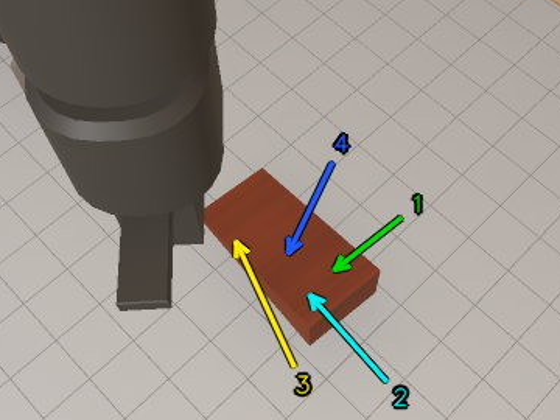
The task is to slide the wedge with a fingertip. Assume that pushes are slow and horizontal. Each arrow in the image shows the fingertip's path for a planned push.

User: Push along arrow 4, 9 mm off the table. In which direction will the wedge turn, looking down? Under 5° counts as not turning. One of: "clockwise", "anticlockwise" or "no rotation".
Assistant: anticlockwise
